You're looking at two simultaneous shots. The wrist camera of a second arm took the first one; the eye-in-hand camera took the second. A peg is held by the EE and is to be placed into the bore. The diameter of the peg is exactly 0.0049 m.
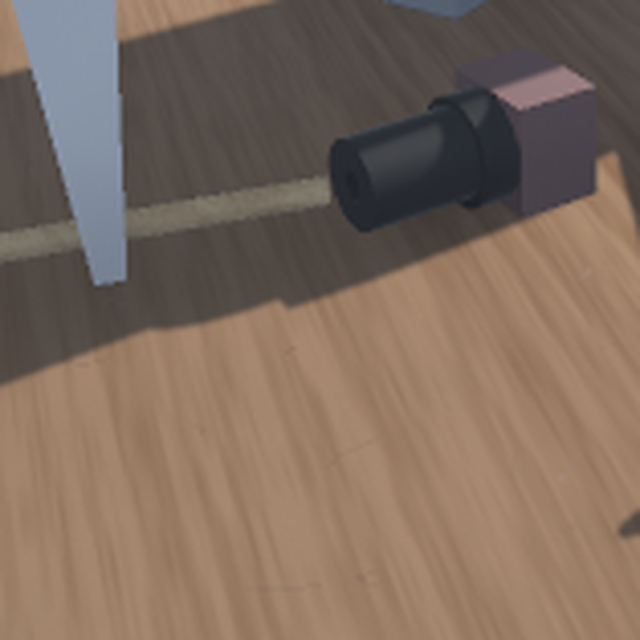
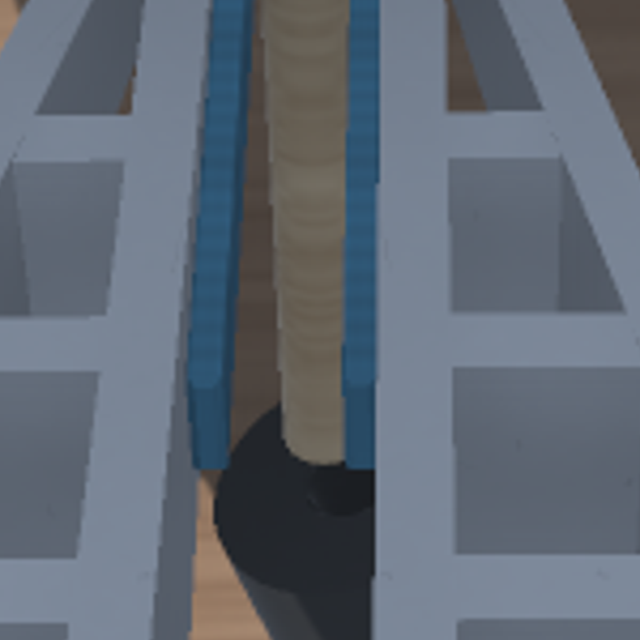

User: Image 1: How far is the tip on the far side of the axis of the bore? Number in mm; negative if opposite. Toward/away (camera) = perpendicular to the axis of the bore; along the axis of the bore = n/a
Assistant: -0.4

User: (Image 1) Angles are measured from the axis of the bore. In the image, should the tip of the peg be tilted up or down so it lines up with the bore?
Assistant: up

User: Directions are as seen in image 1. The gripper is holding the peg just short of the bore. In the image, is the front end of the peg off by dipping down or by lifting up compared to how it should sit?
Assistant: down

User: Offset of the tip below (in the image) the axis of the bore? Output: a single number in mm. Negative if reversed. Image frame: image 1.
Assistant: -0.6

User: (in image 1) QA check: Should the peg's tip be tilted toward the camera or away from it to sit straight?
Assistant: The tip should be tilted 14° away from the camera.

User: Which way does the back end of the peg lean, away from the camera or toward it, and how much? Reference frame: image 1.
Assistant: Away from the camera, 14 degrees.
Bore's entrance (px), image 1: [352, 186]
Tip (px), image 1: [329, 190]
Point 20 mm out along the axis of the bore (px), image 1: [249, 219]
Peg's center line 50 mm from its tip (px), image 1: [45, 239]
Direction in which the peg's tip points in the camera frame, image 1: [0.98, -0.18, 0.11]
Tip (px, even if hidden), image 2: [325, 437]
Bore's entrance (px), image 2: [349, 477]
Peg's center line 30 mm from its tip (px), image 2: [310, 48]
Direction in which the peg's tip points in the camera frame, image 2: [0.01, 0.77, 0.63]
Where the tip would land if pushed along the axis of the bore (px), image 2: [349, 485]
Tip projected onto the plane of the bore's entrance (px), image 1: [351, 182]
